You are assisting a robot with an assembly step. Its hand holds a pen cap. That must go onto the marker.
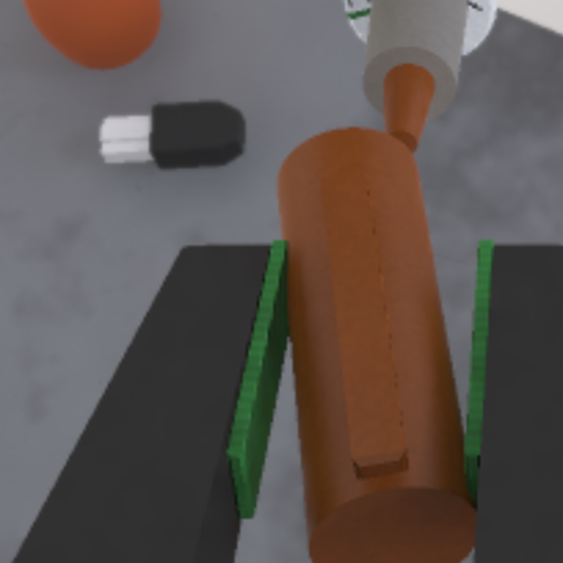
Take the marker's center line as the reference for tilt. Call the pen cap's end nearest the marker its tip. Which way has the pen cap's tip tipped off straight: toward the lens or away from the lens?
Toward the lens, by 4°.

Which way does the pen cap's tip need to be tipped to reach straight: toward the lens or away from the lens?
Away from the lens, by 4°.

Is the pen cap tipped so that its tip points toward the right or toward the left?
Its tip points toward the left.

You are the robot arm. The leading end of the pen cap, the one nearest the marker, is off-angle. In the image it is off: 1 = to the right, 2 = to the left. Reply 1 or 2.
2
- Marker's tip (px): (401, 144)
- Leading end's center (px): (347, 177)
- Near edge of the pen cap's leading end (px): (356, 125)
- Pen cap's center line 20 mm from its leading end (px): (369, 342)
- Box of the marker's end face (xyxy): [385, 131, 417, 157]
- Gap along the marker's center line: 6 mm
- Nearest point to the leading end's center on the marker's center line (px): (396, 181)
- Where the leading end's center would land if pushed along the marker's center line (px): (354, 140)
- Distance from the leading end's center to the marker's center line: 4 mm
